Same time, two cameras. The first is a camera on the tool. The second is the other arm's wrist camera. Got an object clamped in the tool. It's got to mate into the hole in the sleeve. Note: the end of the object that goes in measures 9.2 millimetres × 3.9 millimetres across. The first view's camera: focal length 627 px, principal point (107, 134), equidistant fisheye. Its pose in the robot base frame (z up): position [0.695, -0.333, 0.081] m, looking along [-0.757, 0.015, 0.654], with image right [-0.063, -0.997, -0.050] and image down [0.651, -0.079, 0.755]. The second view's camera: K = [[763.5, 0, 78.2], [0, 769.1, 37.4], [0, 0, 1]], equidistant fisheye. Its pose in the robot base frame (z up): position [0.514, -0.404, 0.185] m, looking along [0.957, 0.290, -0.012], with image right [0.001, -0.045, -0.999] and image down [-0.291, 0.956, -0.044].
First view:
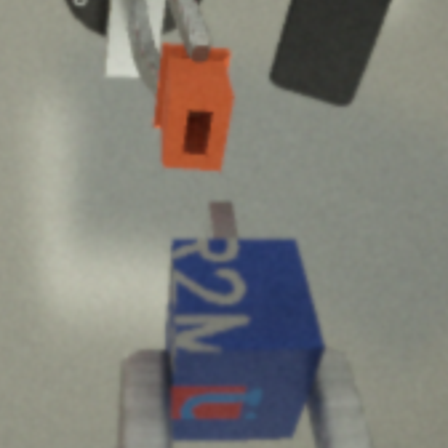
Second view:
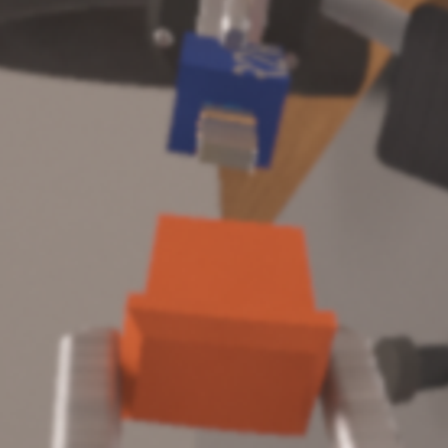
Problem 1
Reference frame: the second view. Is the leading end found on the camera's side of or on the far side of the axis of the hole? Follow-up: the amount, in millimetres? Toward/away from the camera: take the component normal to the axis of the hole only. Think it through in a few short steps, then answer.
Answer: The second view: leading end at (226, 156), hole at (224, 263)
The first view: leading end at (217, 221), hole at (197, 133)
Let g be the gap along the axis, d the offset away from the second view's camera, and s the offset to the right in the second view
s ≈ 0.1 mm
In the second view it looks 17.2 mm out along the axis: 0.54 g - 0.84 d = 17.2
In the first view it looks 1.4 mm across the axis (right is positive): -0.93 d + 0.36 s = 1.4
Solving: g = 29.6 mm, d = -1.5 mm
Answer: camera's side, 1.5 mm

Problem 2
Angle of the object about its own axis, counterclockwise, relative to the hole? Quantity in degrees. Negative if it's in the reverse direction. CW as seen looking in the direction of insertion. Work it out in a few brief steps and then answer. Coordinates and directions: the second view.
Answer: Across its leading end, its midline runs from (199, 151) to (253, 160)
Matched to the hole, that would run from (199, 153) to (253, 158)
So it's rolled about 4° counterclockwise
Answer: 4

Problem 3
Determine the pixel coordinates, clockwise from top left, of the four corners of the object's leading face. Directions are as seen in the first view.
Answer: (209, 200), (231, 200), (225, 241), (204, 241)

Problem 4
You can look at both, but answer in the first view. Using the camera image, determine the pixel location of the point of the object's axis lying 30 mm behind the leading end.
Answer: (236, 359)

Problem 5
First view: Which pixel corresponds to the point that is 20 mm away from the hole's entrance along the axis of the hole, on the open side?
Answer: (204, 188)

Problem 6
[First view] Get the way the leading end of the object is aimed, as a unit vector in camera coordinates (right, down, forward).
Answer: [0.05, -0.51, 0.86]

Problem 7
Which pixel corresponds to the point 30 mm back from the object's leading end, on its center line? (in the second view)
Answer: (226, 92)

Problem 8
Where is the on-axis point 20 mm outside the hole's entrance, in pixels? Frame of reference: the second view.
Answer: (225, 191)

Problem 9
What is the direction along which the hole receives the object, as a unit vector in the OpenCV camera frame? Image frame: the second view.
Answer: [-0.18, 0.28, -0.94]

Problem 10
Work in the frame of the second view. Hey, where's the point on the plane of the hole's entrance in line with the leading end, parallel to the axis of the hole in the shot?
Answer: (225, 253)

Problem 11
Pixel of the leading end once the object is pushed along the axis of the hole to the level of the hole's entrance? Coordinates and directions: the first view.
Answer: (204, 133)
